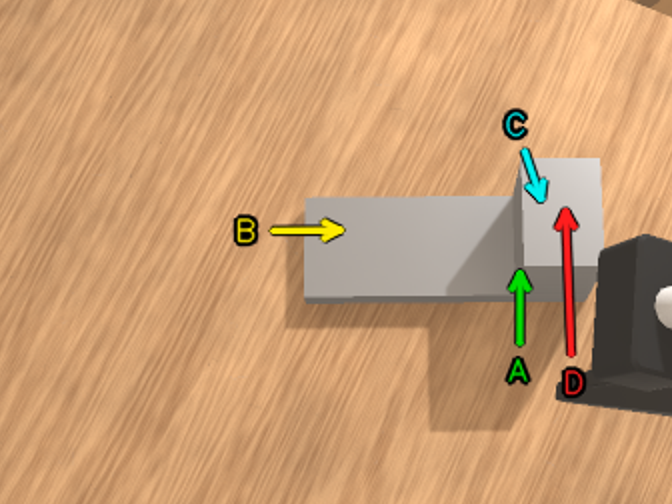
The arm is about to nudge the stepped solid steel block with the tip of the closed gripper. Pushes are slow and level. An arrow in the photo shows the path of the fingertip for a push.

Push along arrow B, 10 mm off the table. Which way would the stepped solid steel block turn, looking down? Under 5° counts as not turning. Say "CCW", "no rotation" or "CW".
no rotation
